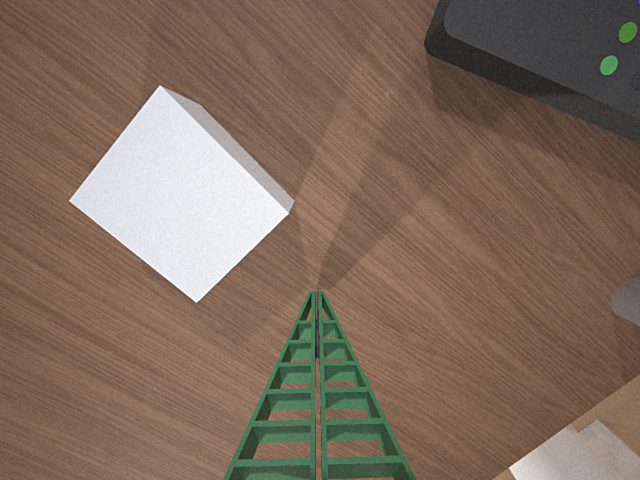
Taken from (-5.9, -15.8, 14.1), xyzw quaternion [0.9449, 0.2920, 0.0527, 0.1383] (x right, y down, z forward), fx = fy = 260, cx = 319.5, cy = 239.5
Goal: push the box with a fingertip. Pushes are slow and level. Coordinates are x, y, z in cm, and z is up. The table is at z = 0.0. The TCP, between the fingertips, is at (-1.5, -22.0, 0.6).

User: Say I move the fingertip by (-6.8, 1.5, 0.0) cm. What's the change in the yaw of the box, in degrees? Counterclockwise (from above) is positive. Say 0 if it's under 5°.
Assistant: 0

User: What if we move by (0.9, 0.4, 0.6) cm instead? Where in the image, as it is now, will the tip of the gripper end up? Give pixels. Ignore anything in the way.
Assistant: (333, 306)

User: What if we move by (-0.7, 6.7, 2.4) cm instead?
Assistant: (392, 201)
